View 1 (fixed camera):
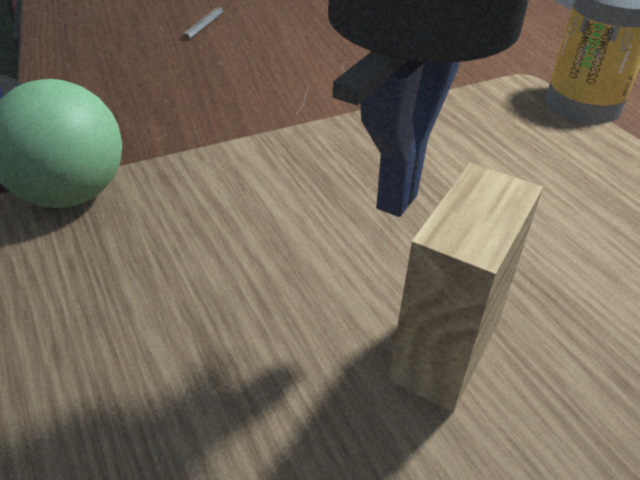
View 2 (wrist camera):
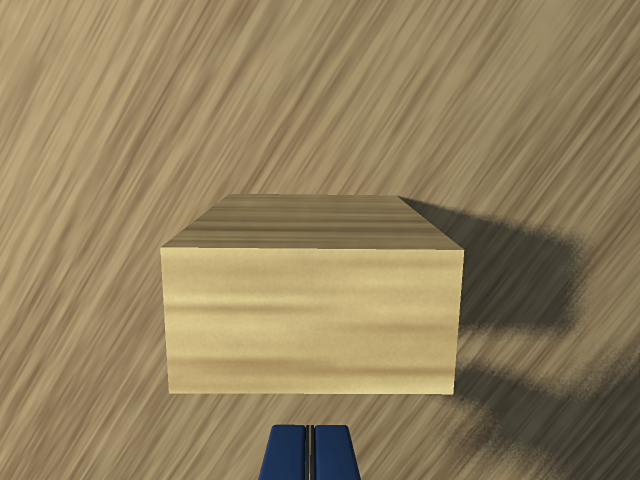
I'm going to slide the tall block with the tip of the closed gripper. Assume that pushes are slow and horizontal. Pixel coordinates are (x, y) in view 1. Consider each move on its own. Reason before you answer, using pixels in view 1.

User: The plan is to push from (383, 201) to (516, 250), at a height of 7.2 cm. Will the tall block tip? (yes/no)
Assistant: Center of mass: (461, 288)
The push is 7.2 cm up, and the edge of the base is 1.6 cm past the center of mass.
Tipping takes table friction over about 0.2, and most tables have more.
Answer: yes

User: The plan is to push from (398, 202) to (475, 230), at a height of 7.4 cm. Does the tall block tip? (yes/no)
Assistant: Center of mass: (461, 288)
The push is 7.4 cm up, and the edge of the base is 1.6 cm past the center of mass.
Tipping takes table friction over about 0.2, and most tables have more.
Answer: yes
